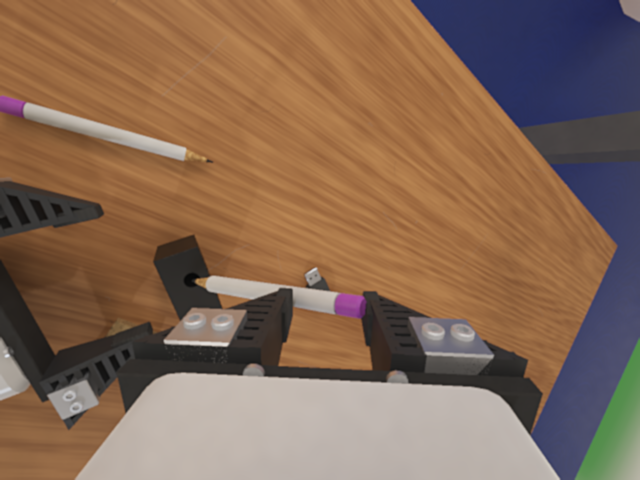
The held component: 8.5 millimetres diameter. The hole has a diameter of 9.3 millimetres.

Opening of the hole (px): (191, 280)
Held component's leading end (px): (192, 280)
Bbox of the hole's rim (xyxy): [183, 272, 200, 287]
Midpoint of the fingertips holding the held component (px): (327, 303)
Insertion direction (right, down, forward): [-0.43, -0.19, 0.88]
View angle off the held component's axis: 35°
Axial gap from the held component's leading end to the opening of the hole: 6.1 mm
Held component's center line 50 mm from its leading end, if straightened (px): (198, 317)
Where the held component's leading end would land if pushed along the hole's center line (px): (192, 277)
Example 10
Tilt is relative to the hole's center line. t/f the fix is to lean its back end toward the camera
false
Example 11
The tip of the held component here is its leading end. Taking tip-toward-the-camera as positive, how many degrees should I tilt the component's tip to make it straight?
5 degrees
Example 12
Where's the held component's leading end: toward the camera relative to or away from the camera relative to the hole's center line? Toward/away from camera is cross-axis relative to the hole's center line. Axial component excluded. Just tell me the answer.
Toward
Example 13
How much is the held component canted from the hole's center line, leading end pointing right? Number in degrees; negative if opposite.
-32
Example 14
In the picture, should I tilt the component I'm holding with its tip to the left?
No
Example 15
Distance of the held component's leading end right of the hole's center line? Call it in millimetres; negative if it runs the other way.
0.4
